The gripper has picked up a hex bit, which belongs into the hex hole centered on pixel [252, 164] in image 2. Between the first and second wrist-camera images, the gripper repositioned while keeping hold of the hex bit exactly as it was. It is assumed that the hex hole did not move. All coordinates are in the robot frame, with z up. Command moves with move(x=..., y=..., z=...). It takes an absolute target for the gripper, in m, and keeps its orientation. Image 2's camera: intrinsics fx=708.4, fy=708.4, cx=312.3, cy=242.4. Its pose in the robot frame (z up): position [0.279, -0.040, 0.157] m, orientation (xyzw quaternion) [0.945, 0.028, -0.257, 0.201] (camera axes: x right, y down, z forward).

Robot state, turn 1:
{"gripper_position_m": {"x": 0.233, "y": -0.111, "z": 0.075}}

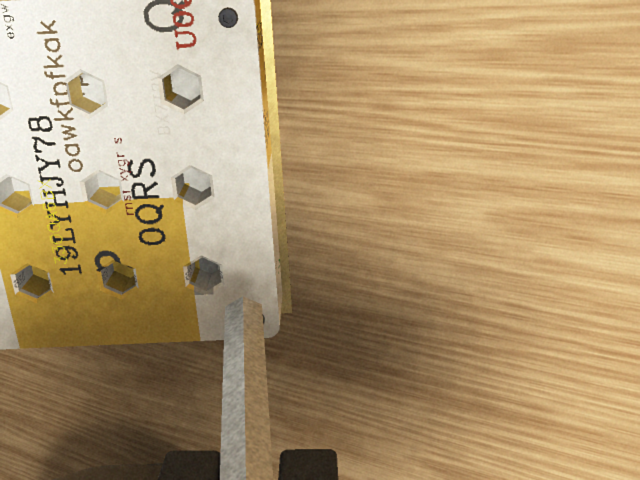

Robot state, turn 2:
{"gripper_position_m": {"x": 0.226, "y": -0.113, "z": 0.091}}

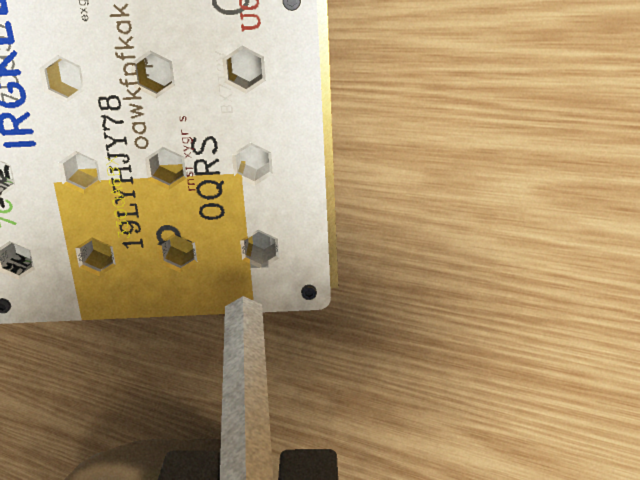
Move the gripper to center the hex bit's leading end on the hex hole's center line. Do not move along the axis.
move(x=0.226, y=-0.093, z=0.091)
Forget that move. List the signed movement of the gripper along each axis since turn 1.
{"x": -0.007, "y": -0.002, "z": 0.016}
